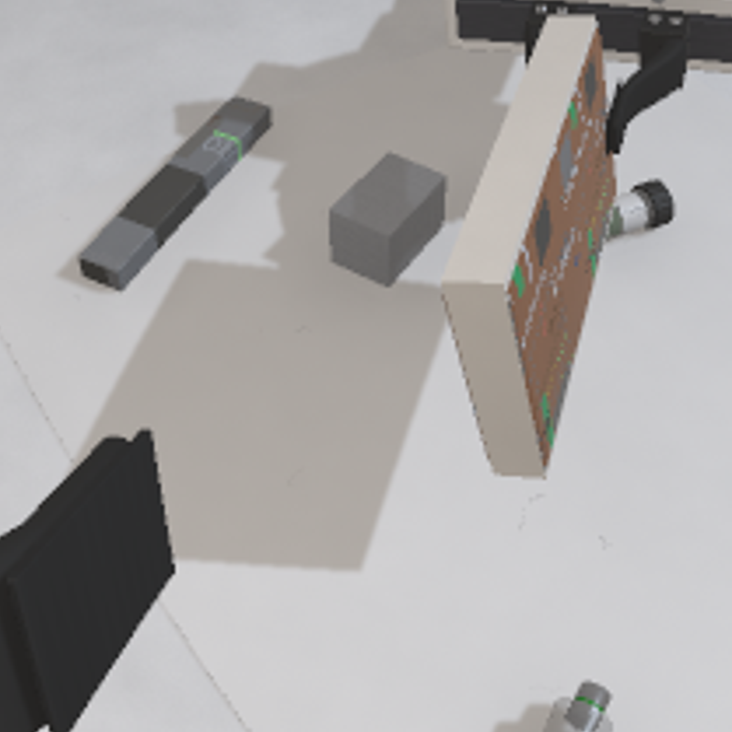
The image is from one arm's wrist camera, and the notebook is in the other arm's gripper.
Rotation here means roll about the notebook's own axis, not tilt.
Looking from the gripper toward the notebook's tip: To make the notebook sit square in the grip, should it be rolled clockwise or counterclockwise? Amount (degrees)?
counterclockwise, 6°
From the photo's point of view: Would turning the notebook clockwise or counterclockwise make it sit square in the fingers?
clockwise
